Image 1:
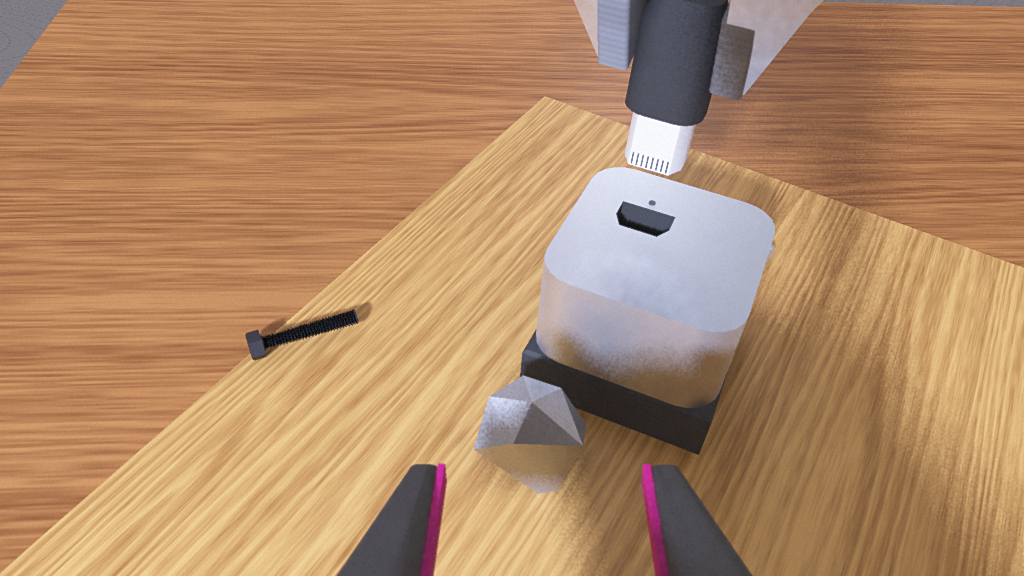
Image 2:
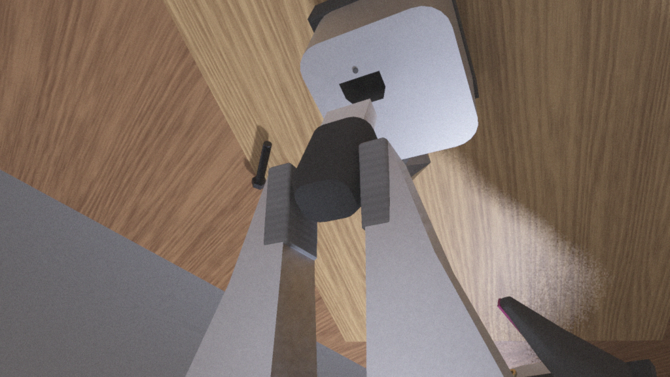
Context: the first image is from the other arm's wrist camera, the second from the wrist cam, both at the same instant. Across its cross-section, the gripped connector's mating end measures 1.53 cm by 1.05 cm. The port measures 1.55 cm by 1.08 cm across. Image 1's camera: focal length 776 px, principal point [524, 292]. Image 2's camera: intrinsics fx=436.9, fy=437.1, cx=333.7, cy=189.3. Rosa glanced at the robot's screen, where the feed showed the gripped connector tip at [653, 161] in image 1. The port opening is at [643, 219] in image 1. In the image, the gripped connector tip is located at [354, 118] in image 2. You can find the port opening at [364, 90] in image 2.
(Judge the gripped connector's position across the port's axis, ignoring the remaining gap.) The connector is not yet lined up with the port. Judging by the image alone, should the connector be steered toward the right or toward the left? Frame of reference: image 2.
Toward the right
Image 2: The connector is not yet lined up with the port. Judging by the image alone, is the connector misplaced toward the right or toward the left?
Toward the left
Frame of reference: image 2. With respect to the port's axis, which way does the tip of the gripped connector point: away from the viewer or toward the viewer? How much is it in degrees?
away, 4°
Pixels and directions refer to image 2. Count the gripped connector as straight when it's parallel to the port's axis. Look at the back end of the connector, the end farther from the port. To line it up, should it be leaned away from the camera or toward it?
Away
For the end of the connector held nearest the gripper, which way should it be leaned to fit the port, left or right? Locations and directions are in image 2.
right
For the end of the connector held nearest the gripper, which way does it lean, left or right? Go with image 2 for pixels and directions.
left
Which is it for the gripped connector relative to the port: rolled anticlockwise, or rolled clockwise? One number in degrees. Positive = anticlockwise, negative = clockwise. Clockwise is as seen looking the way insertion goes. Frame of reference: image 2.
0
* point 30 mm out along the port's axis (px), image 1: [663, 126]
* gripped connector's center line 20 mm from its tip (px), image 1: [669, 90]
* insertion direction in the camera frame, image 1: [-0.06, 0.71, 0.70]
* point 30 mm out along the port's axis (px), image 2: [352, 138]
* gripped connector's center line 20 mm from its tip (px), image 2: [342, 151]
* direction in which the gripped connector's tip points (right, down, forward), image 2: [0.20, -0.60, 0.77]
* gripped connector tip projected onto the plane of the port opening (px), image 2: [361, 89]
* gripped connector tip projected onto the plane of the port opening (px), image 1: [641, 217]
